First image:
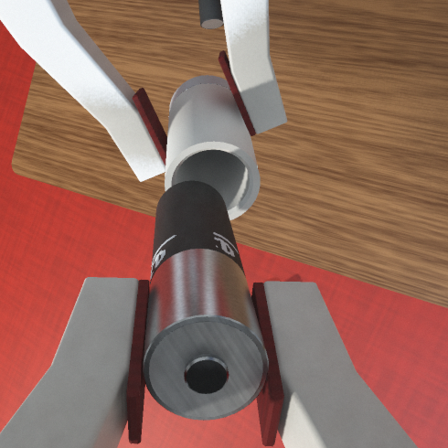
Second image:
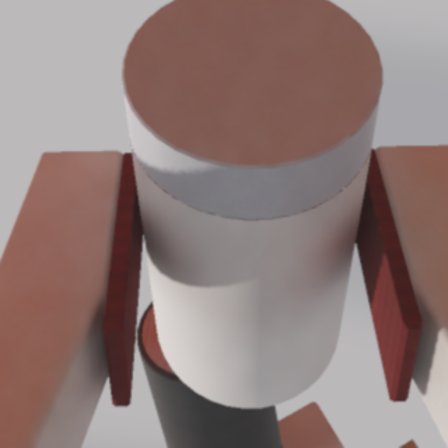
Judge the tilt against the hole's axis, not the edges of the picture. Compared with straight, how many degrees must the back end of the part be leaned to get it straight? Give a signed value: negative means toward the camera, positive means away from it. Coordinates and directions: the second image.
+12°
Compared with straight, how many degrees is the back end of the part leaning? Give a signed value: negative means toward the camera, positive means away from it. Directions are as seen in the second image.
-12°
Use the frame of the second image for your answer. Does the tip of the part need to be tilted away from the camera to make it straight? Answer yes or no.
no
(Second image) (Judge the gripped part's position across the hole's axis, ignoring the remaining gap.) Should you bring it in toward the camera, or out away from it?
In toward the camera
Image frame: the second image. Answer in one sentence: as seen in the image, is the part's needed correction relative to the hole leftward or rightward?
Its needed correction is rightward.
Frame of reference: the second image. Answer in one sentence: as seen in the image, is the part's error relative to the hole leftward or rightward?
Its error is leftward.
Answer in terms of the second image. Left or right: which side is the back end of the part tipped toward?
Right
